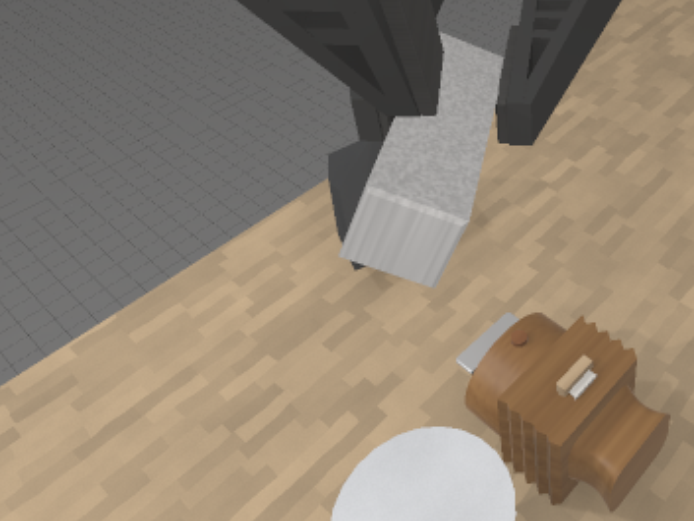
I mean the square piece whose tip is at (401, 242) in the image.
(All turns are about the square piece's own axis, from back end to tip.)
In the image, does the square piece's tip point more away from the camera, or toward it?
Toward
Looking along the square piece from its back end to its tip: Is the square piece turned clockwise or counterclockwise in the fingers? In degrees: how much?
Counterclockwise, 24 deg
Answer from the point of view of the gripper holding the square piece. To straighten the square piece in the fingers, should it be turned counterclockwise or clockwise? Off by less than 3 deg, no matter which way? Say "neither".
Clockwise
